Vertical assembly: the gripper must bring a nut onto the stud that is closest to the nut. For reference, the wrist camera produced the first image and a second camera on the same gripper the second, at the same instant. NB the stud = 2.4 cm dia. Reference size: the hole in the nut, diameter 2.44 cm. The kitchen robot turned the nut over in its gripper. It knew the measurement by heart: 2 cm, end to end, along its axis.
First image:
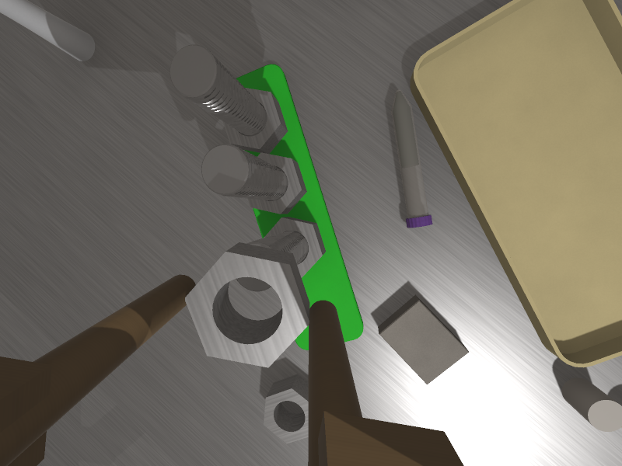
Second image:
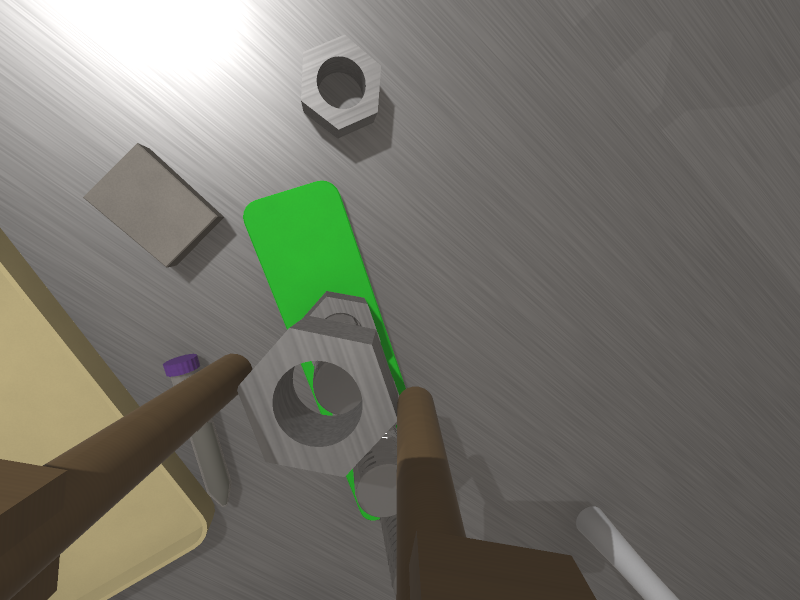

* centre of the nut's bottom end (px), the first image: (257, 292)
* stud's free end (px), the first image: (255, 267)
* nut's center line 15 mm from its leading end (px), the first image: (250, 305)
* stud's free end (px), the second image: (346, 386)
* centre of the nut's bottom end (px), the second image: (330, 379)
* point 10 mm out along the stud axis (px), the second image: (347, 398)
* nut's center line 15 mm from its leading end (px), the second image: (321, 397)
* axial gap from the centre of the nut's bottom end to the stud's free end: 13 mm
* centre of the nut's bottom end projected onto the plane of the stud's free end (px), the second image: (330, 366)
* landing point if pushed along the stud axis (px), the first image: (266, 284)

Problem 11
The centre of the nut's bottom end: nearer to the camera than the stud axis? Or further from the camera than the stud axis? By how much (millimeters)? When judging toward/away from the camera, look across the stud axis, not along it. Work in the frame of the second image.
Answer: nearer, 8 mm

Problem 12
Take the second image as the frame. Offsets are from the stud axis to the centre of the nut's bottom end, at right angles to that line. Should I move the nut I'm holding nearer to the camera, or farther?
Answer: I should move it farther.

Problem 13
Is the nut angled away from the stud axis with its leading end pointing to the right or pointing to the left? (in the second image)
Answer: right

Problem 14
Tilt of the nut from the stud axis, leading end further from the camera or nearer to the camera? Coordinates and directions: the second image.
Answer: further

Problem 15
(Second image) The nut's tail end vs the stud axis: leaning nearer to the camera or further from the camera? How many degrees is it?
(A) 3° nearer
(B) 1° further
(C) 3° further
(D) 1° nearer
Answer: A
